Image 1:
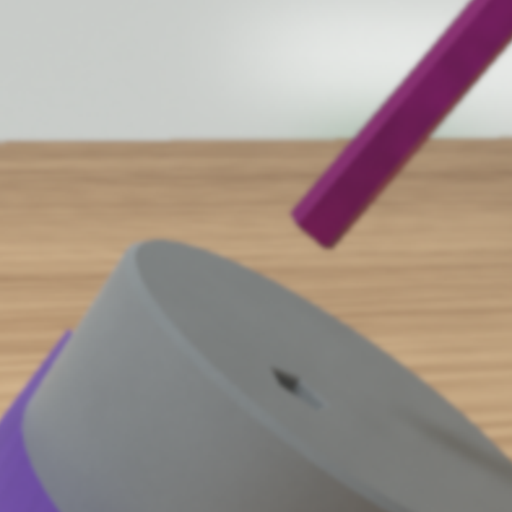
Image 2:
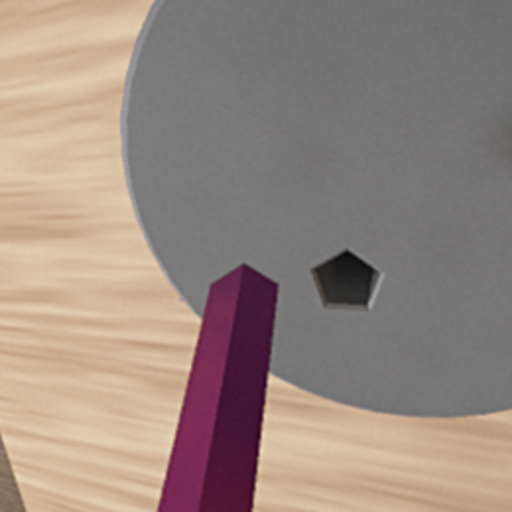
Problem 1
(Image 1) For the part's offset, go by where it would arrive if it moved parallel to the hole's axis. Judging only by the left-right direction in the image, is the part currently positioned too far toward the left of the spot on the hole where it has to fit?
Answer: Yes
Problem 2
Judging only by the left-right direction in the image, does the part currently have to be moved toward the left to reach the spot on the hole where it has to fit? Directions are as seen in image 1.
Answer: No
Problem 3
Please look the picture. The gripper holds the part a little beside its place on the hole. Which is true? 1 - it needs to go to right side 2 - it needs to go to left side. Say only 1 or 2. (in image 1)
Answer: 1
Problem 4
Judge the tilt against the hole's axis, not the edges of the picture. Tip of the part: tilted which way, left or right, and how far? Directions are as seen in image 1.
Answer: 6° to the left
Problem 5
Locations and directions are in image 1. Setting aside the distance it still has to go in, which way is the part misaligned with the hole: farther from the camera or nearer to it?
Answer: Farther
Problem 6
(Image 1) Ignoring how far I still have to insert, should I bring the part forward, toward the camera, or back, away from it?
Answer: I should bring it forward.
